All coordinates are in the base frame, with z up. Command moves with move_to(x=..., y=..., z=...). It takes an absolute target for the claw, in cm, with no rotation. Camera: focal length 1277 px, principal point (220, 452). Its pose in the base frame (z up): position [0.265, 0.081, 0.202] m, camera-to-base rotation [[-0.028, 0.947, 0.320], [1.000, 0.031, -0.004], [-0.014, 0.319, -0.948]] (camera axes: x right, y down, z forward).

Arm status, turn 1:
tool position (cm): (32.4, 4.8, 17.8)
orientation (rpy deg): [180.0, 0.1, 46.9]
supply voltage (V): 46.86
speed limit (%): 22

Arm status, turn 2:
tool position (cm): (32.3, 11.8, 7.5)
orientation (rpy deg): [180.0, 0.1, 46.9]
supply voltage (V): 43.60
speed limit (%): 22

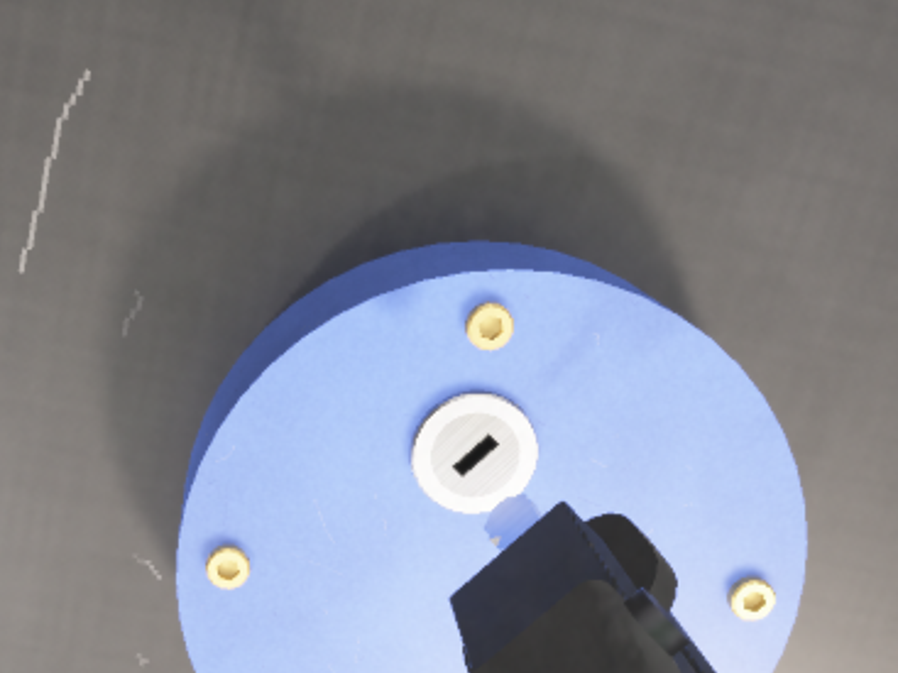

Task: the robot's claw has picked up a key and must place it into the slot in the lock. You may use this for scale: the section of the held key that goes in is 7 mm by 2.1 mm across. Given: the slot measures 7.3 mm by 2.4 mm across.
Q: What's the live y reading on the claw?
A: 11.8 cm
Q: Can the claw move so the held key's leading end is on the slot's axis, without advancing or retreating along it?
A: move_to(x=32.3, y=11.8, z=7.5)
